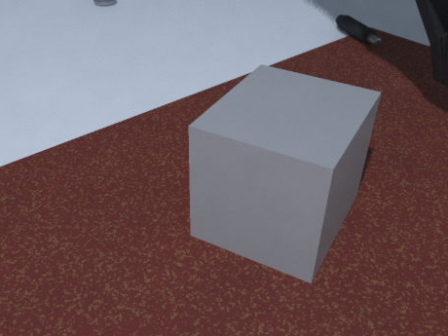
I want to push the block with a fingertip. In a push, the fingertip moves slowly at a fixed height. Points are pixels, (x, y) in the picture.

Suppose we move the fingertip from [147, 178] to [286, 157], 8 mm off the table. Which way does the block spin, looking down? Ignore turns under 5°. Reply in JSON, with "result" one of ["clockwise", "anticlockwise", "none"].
{"result": "clockwise"}
